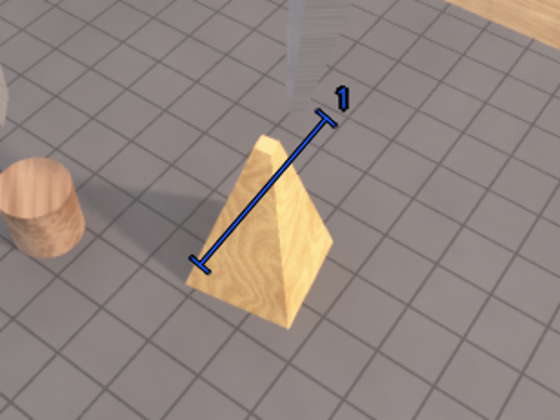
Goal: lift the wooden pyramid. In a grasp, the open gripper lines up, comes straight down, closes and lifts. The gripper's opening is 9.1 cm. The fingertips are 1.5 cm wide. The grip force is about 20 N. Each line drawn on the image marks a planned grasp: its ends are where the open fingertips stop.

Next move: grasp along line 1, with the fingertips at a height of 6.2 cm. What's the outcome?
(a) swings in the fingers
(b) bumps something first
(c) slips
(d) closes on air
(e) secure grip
e
